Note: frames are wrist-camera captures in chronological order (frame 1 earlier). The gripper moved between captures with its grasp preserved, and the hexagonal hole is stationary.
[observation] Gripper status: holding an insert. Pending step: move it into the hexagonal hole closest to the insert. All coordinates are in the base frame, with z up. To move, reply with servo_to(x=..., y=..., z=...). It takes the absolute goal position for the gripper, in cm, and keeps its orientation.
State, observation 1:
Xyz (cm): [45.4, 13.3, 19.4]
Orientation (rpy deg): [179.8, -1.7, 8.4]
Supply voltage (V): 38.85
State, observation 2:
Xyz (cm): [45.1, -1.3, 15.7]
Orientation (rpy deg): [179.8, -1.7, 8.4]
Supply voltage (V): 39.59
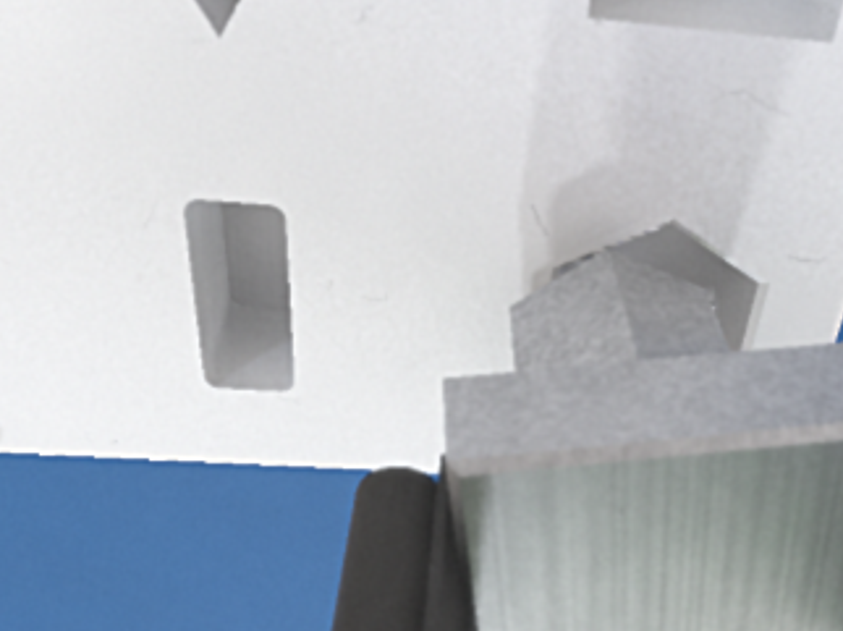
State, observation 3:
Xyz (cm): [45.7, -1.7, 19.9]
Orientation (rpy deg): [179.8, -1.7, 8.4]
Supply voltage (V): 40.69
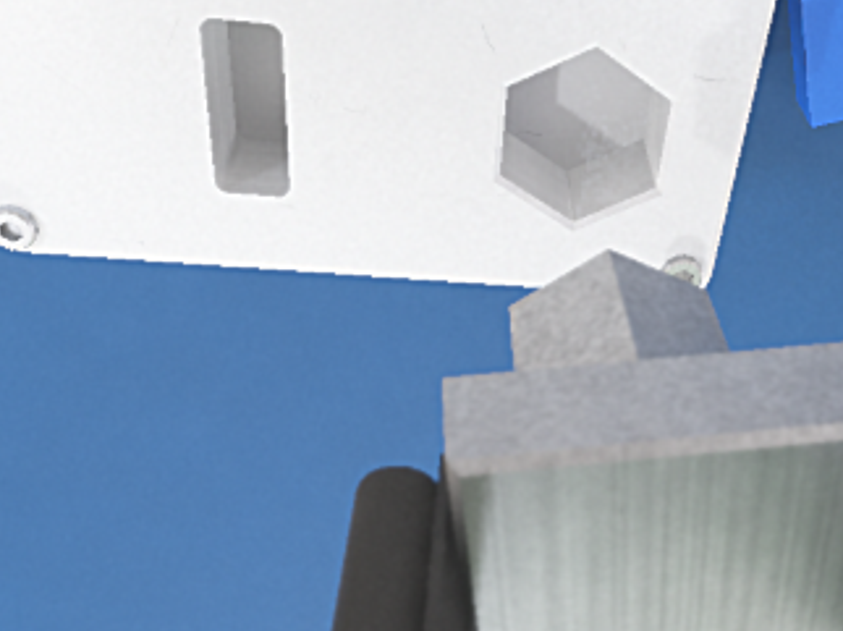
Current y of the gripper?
-1.7 cm

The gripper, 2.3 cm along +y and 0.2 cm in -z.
servo_to(x=45.7, y=0.6, z=19.7)

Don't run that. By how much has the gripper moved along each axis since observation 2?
[0.6, -0.4, 4.2]

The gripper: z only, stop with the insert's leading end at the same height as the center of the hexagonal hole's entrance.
servo_to(x=45.7, y=-1.7, z=15.3)
